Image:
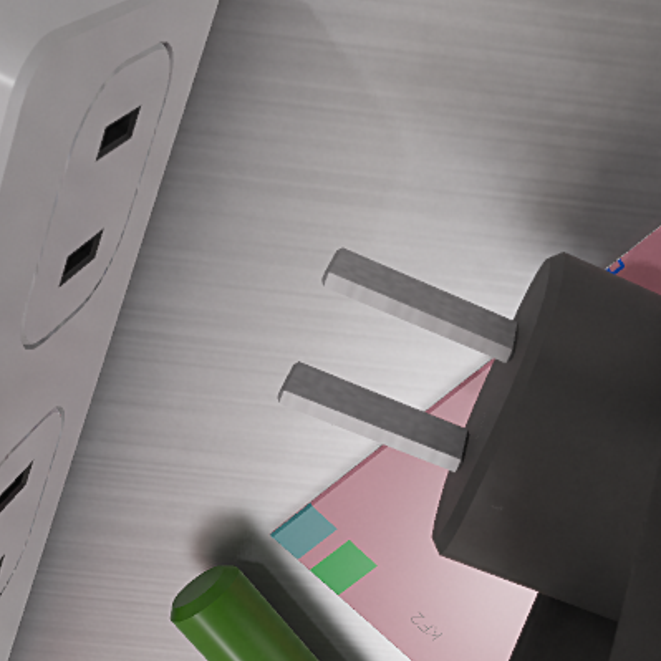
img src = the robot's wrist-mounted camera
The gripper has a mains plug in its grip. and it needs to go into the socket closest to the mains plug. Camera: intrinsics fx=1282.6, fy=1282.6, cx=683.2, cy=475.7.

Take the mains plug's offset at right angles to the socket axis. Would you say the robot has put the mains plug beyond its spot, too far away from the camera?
No
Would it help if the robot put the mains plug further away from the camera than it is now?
Yes
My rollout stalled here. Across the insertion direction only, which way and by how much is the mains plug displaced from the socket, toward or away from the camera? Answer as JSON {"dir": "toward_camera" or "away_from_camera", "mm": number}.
{"dir": "toward_camera", "mm": 0.9}
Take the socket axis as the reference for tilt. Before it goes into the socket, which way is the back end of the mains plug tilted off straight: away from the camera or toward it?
The back end is tilted 2° away from the camera.
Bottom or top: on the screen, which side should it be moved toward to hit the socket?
top
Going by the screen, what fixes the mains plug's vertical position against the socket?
Bring it higher
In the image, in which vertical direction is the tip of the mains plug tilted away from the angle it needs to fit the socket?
Down
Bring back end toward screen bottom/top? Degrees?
Toward screen bottom, 2°
